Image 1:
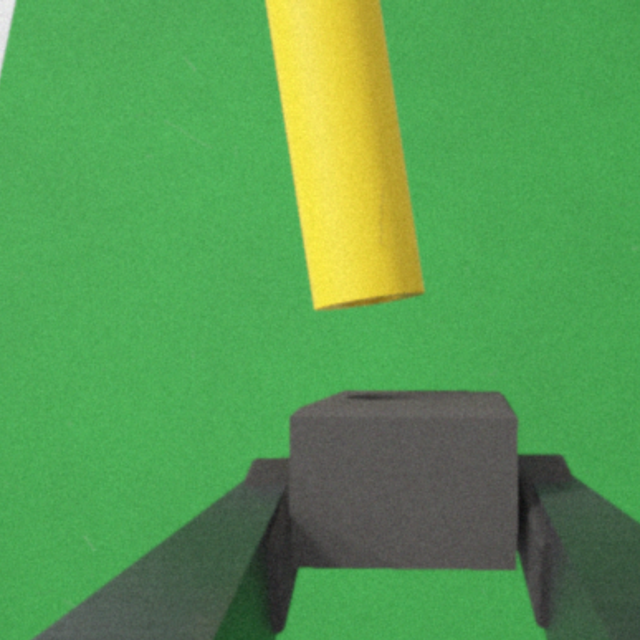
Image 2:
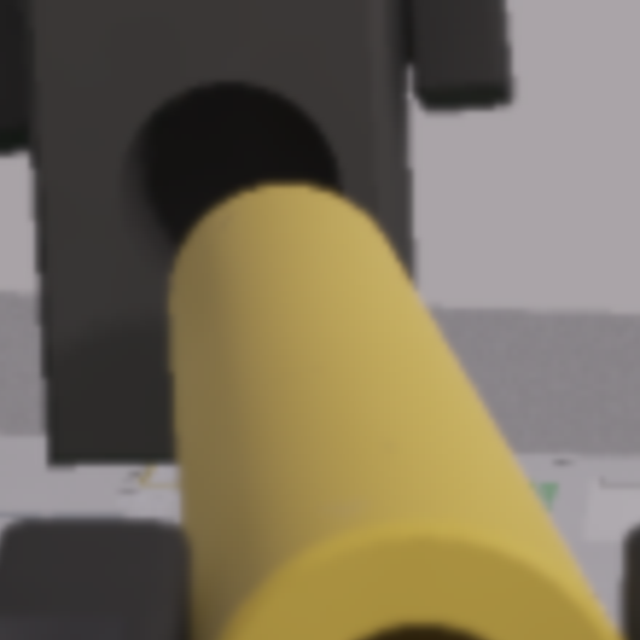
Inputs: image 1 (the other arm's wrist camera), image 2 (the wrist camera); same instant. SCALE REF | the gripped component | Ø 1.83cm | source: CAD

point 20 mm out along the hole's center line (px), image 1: (404,270)
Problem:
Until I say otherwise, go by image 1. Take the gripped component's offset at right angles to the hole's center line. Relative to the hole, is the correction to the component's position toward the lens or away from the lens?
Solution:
Toward the lens
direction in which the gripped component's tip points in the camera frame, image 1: [0.15, 0.99, 0.03]
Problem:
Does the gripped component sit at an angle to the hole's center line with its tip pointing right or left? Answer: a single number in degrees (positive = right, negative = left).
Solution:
9
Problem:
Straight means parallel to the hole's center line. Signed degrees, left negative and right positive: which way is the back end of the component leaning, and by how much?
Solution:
-9°
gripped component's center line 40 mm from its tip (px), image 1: (332,59)
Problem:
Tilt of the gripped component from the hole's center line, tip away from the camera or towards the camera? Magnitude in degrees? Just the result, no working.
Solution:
towards, 2°
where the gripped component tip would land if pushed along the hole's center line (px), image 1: (370,394)
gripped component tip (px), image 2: (286,301)
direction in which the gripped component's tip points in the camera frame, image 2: [-0.12, -0.14, 0.98]
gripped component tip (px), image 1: (370,301)
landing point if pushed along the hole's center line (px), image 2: (308,279)
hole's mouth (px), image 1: (404,397)
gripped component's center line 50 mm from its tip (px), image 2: (316,401)
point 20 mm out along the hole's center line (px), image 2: (195,216)
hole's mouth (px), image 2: (230,193)
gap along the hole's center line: 15.4 mm
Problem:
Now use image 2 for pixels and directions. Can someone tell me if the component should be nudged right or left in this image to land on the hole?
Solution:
It should be nudged left.
